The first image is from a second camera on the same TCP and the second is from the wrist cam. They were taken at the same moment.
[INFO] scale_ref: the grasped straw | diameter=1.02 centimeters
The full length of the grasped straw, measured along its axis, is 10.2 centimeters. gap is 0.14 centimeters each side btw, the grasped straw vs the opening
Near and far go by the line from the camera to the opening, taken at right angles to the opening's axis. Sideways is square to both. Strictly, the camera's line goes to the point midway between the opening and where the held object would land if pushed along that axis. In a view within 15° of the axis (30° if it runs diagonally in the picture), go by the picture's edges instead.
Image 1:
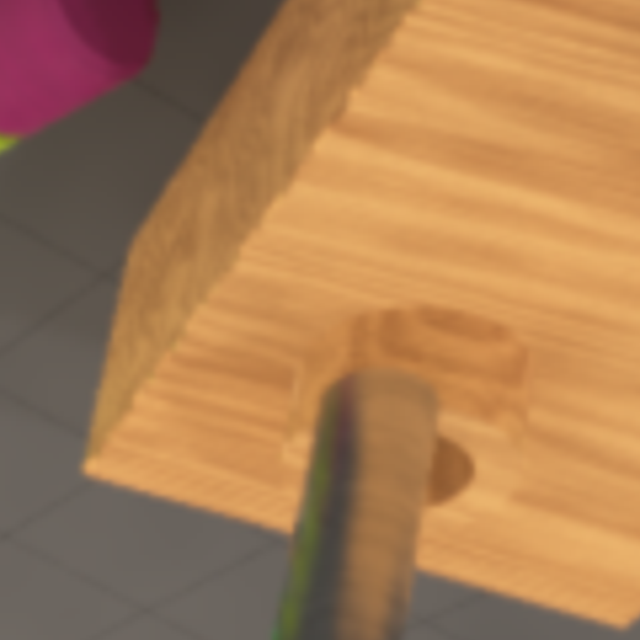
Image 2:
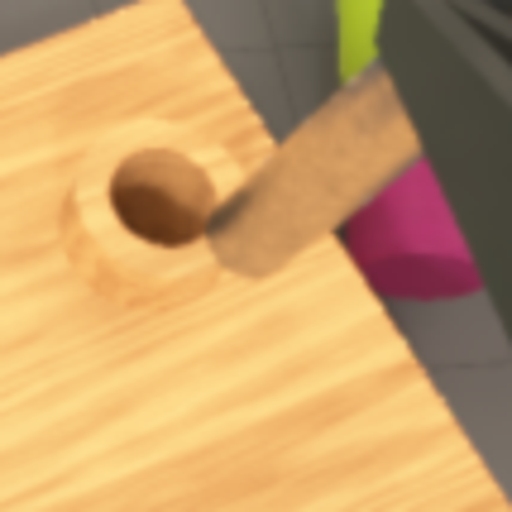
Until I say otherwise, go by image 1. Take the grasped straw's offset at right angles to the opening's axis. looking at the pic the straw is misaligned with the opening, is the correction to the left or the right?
to the right

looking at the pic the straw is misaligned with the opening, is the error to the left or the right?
to the left

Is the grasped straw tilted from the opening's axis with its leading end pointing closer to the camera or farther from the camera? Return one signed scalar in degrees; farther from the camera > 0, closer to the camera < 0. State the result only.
6

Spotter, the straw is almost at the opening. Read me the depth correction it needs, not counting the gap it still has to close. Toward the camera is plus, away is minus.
-10 mm

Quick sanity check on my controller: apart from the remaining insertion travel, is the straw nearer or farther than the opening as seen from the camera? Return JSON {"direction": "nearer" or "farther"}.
{"direction": "nearer"}
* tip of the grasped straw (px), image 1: (378, 408)
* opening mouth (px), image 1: (397, 471)
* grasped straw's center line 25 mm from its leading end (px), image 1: (341, 615)
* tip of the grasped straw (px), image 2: (248, 237)
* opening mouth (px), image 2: (163, 197)
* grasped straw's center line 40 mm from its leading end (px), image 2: (391, 115)
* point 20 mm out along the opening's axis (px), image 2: (203, 127)
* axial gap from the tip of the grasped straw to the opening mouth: 1 mm
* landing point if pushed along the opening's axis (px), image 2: (247, 240)
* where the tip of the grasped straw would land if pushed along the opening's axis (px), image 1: (379, 402)
